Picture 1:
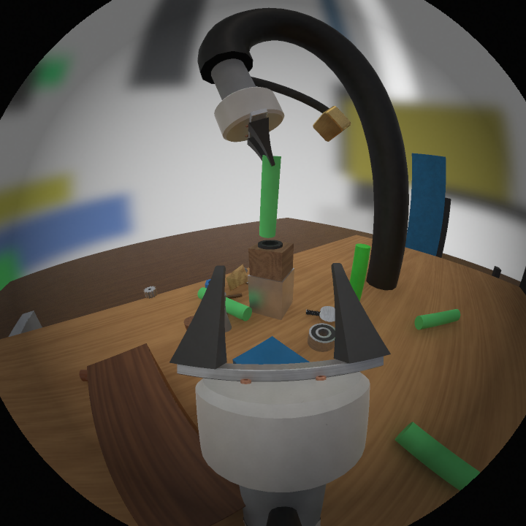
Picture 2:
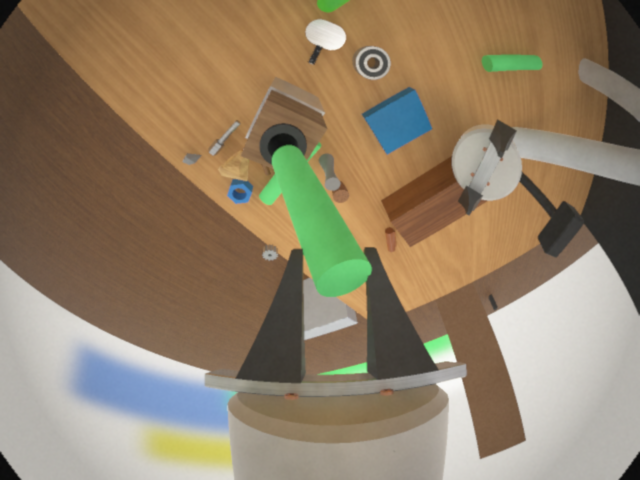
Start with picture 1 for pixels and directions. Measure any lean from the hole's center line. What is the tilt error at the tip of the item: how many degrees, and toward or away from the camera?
12° away from the camera
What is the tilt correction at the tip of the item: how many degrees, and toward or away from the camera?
12° toward the camera
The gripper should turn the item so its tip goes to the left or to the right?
So the tip goes to the right.
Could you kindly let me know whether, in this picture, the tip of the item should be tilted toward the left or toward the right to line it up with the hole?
The tip should be tilted toward the right.
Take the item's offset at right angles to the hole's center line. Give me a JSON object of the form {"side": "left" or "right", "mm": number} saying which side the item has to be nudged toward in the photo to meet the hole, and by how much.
{"side": "right", "mm": 4.2}
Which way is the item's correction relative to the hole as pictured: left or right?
Right
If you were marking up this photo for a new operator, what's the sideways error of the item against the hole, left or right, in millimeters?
Left, 4.2 mm
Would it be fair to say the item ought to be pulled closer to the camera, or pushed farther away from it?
pushed
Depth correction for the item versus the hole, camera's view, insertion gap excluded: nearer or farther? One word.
farther
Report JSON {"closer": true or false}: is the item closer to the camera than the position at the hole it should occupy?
{"closer": true}
